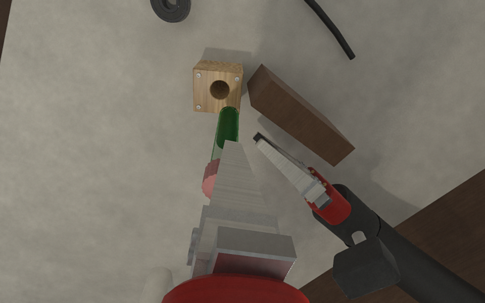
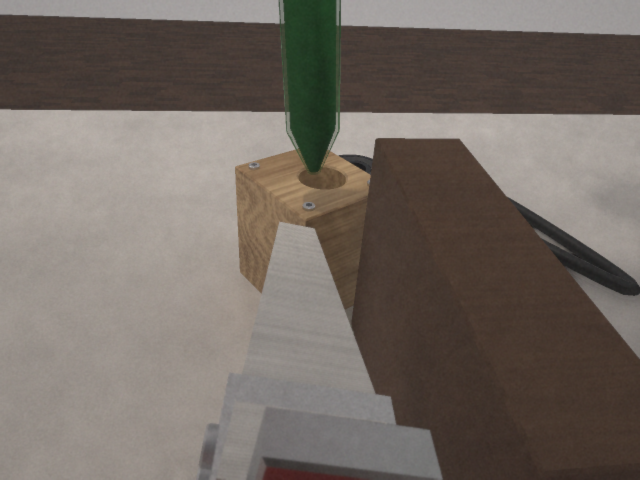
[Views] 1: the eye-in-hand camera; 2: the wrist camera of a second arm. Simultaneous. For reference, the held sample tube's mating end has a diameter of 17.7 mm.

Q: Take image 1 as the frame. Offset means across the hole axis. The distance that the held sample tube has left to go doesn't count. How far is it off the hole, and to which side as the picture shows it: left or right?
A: 11.7 mm to the right

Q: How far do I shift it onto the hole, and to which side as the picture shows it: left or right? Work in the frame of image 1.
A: 11.7 mm to the left

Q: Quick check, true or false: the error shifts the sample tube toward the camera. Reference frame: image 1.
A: False

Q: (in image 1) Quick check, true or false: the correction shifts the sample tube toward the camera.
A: True

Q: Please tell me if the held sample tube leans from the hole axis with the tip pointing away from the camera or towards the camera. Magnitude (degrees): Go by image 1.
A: Towards, 4°

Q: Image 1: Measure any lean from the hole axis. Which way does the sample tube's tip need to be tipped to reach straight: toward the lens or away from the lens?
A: Away from the lens, by 4°.
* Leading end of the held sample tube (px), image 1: [229, 107]
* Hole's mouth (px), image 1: [219, 90]
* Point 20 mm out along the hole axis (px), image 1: [218, 96]
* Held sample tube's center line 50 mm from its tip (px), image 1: [227, 134]
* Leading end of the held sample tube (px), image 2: [313, 171]
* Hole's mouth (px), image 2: [322, 176]
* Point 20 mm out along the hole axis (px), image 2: [325, 128]
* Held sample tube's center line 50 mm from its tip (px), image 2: [310, 19]
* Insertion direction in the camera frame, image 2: [-0.06, 0.81, 0.58]
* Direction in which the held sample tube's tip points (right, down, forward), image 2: [0.01, 0.79, 0.61]
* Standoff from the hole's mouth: 10.6 mm
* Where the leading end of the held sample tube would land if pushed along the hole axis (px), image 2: [312, 197]
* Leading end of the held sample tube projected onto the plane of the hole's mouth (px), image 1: [230, 104]
